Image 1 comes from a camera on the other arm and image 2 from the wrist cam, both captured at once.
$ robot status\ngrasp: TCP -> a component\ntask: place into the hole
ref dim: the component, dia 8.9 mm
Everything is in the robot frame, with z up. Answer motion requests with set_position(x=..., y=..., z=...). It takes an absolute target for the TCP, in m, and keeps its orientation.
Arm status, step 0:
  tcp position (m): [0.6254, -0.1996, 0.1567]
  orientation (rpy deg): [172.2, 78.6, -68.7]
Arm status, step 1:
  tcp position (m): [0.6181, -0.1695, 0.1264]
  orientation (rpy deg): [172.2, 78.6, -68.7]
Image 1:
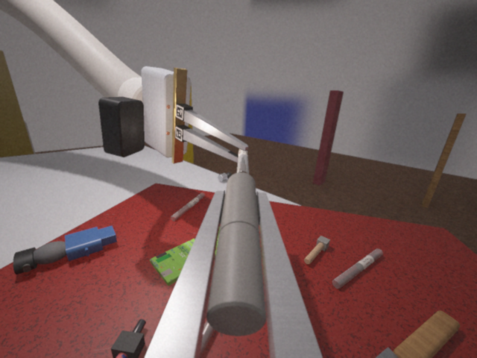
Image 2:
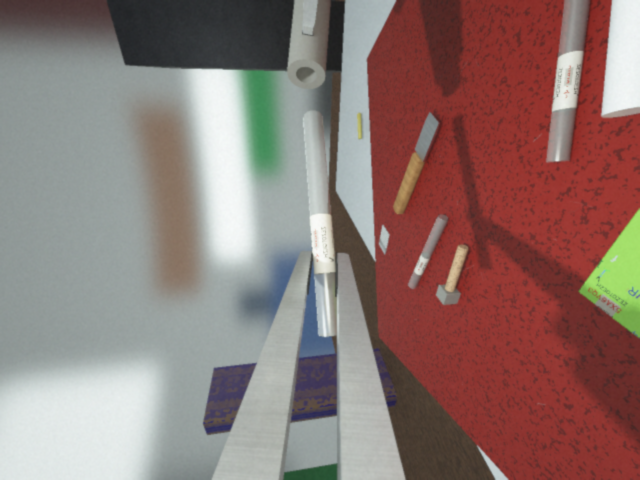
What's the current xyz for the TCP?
[0.6181, -0.1695, 0.1264]

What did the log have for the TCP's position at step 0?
[0.6254, -0.1996, 0.1567]
